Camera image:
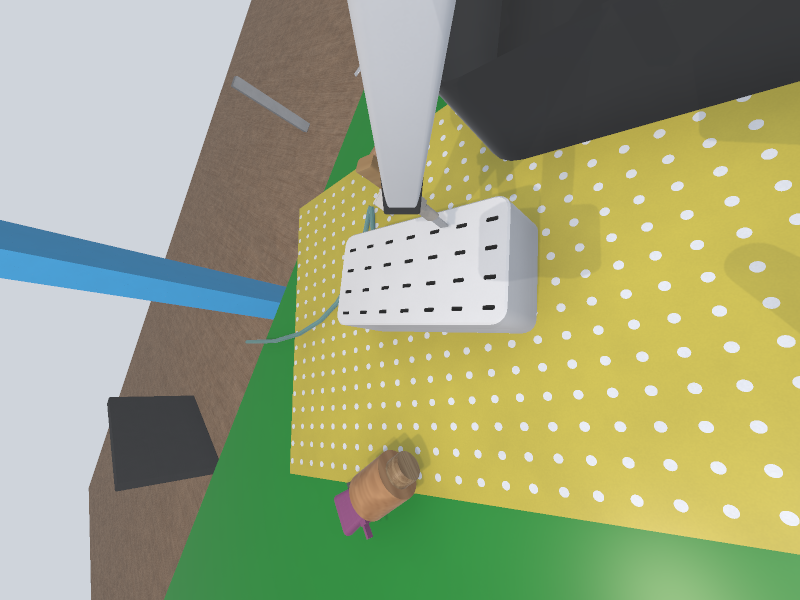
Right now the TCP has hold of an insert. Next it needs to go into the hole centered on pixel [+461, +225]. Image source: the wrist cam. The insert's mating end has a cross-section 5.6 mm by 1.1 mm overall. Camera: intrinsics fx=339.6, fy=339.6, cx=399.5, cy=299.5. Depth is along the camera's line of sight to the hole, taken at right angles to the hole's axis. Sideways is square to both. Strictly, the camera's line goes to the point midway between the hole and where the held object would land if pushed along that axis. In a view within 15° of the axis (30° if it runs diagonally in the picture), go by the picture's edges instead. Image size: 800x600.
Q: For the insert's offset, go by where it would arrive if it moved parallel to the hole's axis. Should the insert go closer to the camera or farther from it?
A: Closer

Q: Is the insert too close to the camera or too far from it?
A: Too far

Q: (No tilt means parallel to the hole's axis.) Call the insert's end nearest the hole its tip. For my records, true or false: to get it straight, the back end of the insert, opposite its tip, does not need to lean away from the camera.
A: True

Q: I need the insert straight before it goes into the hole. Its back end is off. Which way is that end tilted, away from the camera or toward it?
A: Away from the camera.

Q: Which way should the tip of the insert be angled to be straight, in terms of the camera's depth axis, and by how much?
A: Away from the camera, 4°

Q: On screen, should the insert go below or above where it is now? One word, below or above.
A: above

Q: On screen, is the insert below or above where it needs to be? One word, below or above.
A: below

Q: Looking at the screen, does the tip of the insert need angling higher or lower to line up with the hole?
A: Higher

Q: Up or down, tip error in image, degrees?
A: Down 5°

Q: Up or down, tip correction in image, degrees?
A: Up 5°
